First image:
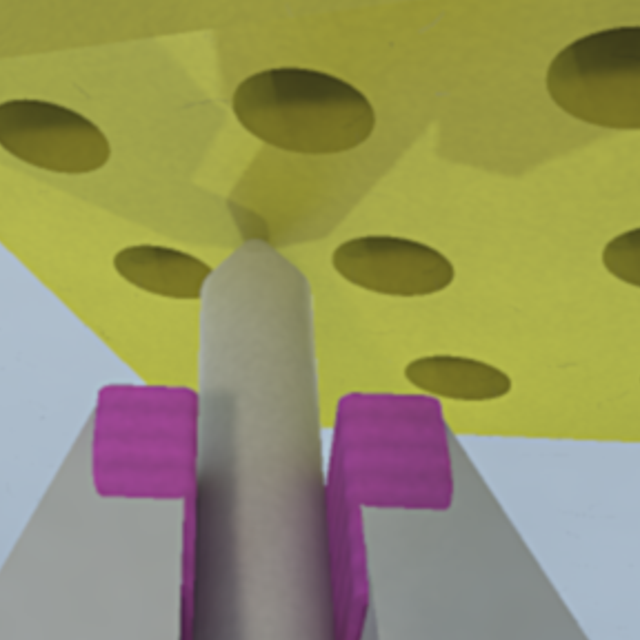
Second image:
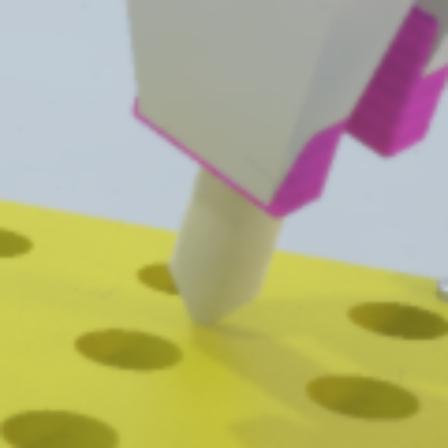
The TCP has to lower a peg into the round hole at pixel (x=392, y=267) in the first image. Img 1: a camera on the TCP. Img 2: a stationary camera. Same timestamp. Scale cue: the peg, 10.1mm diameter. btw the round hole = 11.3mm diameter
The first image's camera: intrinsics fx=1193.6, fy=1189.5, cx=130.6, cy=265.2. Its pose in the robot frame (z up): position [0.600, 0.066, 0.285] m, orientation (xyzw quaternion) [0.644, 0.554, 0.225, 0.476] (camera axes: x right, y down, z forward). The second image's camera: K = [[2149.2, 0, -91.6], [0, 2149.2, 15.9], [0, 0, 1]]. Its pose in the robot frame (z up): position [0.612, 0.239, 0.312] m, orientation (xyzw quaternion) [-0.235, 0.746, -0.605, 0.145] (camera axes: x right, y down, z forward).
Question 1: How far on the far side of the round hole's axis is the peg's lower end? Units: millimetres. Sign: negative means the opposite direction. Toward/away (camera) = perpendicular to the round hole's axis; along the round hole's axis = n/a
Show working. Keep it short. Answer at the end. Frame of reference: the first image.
The first image: tip at (255, 251), round hole at (392, 267)
The second image: tip at (202, 315), round hole at (128, 349)
Let g be the gap along the axis, d the offset away from the first image's camera, and s the offset to the right in the first image
s ≈ -12.8 mm
In the first image it looks 0.5 mm out along the axis: 0.88 g + 0.48 d + 0.03 s = 0.5
In the second image it looks 7.5 mm across the axis (right is positive): -0.79 d - 0.62 s = 7.5
Solving: g = 0.7 mm, d = 0.6 mm
Final answer: 0.6
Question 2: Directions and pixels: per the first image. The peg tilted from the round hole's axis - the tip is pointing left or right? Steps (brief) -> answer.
Tip at (255, 251)
30 mm back along its center line: (260, 514)
If it were straight, that would be at (186, 557)
The difference has a component of 68.0 px right
At about 12.54 px/mm, that's 68.0 / 12.54 = 5.4 mm
Its back end leans asin(5.4 / 30) = 10° that way, so its tip points left
Final answer: left
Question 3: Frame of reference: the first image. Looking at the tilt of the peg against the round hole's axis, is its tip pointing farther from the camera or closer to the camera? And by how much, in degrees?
19 degrees farther
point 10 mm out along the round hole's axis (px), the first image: (376, 363)
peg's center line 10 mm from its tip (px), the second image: (225, 245)
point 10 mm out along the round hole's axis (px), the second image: (137, 257)
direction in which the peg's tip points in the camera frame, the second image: [-0.16, 0.82, 0.56]
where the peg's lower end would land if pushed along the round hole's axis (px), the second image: (202, 322)
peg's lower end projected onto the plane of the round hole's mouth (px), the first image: (256, 244)
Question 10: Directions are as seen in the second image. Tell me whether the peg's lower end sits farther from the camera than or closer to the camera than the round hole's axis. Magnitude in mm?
10.5 mm farther
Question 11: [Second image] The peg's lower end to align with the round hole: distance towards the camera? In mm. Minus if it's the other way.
10.5
